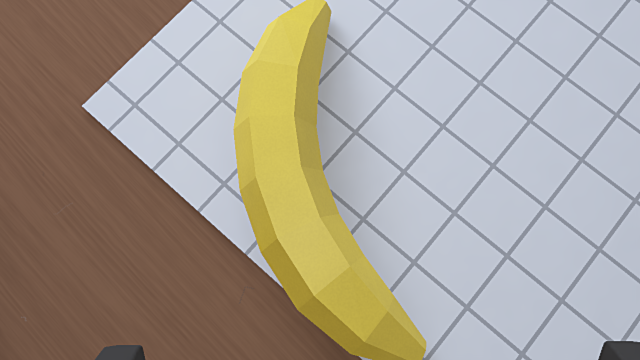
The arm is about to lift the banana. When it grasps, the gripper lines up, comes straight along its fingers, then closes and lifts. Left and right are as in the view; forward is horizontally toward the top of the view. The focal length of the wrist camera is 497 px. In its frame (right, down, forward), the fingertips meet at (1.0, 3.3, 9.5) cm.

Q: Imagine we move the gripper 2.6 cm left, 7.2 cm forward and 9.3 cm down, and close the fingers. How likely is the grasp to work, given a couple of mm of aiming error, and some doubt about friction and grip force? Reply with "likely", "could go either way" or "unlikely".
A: likely

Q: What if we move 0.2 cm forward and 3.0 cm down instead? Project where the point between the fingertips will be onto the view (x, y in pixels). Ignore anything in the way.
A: (360, 333)

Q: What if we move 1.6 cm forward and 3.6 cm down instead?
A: (356, 275)
